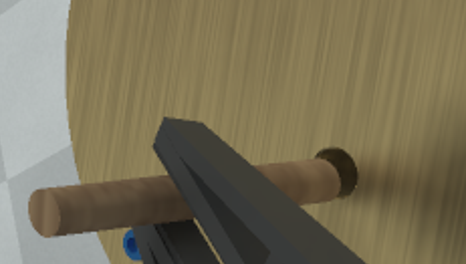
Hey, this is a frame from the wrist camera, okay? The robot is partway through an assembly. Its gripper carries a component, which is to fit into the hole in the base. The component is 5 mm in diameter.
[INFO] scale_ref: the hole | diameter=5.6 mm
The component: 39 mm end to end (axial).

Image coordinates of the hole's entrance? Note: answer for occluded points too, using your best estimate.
(334, 172)
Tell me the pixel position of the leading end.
(321, 180)
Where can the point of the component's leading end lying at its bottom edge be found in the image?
(325, 202)
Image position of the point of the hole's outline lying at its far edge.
(313, 173)
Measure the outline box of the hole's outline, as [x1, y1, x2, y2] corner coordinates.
[313, 148, 356, 197]
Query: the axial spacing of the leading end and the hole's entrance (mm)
1.5
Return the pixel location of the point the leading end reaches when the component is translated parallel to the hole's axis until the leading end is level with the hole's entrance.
(330, 179)
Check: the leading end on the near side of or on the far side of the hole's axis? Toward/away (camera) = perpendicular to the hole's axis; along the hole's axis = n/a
Far side
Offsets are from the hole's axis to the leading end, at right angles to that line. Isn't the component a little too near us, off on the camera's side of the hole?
No
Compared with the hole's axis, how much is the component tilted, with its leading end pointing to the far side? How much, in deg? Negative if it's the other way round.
0
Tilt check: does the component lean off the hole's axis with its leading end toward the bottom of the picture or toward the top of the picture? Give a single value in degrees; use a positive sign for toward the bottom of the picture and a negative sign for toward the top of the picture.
-4
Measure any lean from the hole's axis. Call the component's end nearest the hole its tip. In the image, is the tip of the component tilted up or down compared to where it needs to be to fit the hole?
up
